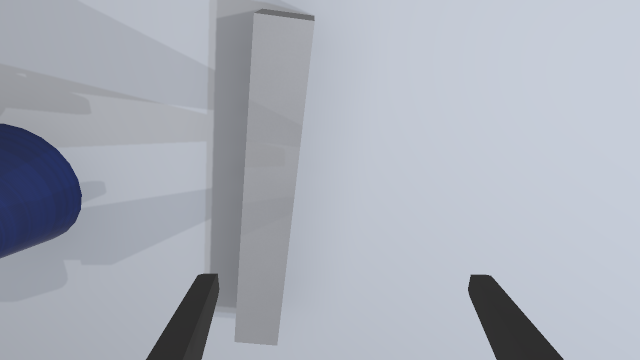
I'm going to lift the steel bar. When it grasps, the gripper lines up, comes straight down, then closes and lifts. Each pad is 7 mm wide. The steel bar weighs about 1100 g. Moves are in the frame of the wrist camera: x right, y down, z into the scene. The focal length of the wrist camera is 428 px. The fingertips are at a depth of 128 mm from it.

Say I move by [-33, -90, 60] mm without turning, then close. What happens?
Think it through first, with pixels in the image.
Open fingertips: [175, 44] and [346, 46]
Their height above the table: 24 mm
Way in: clear.
The fingers overlap it by 8 mm from their tips.
Width at the pads: 25 mm
Once gripped, the pads press on it head-on.
Weight: about 1100 g
Center of mass: [270, 194], 78 mm horizontally from the middle of where it's gripped
That's more twist than the pads can resist.
Answer: It swings in the fingers, since they grip too far from its center of mass.

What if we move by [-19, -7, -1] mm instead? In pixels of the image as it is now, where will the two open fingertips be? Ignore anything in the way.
[151, 258] and [405, 259]

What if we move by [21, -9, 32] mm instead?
[294, 237] and [495, 238]

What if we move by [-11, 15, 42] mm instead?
[214, 293] and [404, 293]

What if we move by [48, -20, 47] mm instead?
[364, 204] and [546, 205]

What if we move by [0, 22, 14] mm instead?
[228, 338] and [454, 338]

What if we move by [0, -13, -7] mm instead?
[212, 239] and [477, 241]

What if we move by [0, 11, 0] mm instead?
[218, 317] and [469, 318]

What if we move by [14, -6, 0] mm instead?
[265, 261] and [516, 262]
